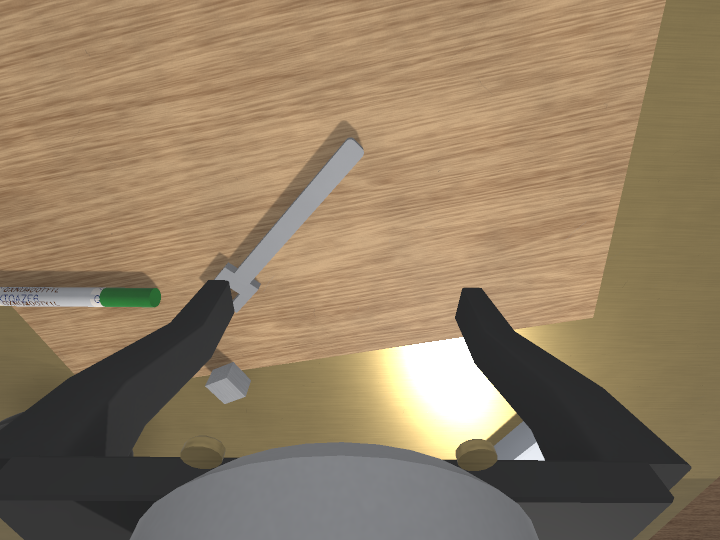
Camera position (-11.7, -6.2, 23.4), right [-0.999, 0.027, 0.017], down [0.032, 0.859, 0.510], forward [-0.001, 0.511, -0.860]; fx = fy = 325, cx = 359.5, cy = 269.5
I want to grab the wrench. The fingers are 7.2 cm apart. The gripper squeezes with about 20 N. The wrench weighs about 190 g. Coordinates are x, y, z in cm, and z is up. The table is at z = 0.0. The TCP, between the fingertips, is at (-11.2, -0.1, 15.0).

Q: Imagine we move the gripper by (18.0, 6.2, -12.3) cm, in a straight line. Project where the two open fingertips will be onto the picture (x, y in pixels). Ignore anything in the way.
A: (60, 277) and (160, 280)

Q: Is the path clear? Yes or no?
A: Yes

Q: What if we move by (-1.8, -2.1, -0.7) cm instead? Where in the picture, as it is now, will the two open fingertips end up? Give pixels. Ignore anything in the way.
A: (283, 225) and (518, 233)

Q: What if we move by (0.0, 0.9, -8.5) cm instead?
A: (285, 220) and (414, 225)

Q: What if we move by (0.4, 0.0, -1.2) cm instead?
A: (232, 277) and (438, 283)

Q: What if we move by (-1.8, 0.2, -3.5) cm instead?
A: (303, 249) and (476, 254)
